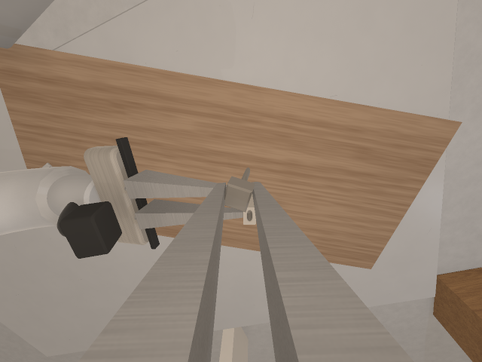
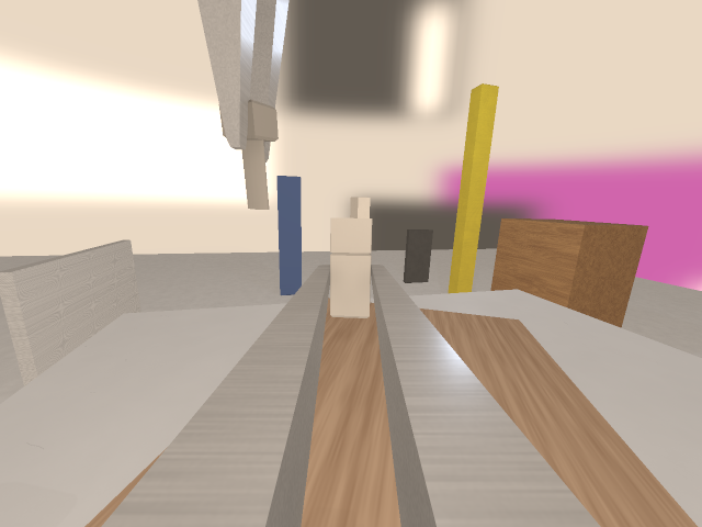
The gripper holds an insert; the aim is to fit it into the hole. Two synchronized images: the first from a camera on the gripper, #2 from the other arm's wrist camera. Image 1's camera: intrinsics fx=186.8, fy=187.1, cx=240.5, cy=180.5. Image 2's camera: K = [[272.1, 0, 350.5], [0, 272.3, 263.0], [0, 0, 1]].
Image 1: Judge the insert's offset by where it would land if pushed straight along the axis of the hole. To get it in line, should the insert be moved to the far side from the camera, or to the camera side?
To the far side from the camera, 37.9 mm.
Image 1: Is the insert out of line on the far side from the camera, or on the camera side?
On the camera side, 37.9 mm.
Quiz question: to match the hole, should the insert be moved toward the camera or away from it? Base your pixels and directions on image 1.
Away from it
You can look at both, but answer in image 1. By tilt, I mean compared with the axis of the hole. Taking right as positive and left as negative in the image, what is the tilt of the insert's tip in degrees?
11°
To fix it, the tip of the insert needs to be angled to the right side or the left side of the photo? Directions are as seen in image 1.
It needs to be angled to the left side.
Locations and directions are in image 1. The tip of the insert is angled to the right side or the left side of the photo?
It is angled to the right side.
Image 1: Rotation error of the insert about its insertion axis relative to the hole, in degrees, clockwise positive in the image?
+16
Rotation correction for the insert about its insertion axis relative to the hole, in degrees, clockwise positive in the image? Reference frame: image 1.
-16
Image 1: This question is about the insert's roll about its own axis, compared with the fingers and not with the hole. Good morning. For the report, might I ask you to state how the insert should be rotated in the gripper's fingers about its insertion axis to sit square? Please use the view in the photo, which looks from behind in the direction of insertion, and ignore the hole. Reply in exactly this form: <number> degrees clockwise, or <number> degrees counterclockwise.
16 degrees counterclockwise
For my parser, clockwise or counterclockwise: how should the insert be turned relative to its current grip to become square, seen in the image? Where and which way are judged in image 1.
counterclockwise
